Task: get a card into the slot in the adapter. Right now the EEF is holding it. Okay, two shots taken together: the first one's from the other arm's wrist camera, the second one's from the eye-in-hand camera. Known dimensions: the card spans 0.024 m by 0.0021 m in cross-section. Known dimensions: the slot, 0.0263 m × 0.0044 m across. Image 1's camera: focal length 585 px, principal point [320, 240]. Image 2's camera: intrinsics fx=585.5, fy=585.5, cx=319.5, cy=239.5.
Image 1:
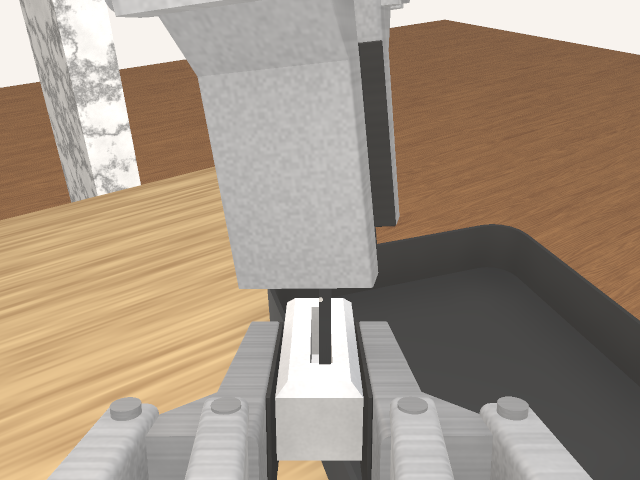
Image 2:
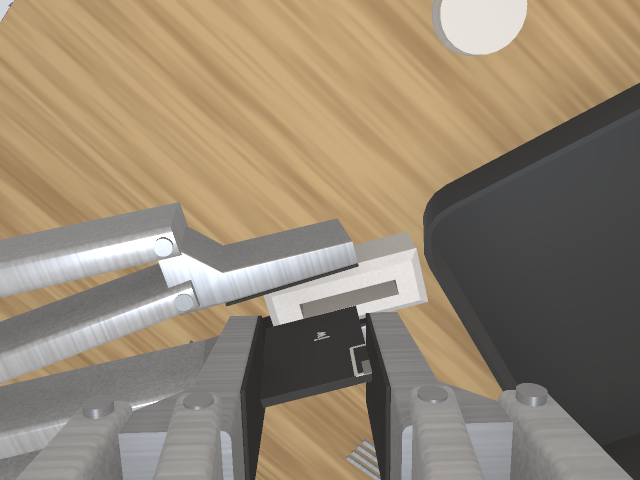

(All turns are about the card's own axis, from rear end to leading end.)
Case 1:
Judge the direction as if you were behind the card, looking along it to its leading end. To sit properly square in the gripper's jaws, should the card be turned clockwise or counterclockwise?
clockwise
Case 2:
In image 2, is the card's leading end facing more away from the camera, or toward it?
away
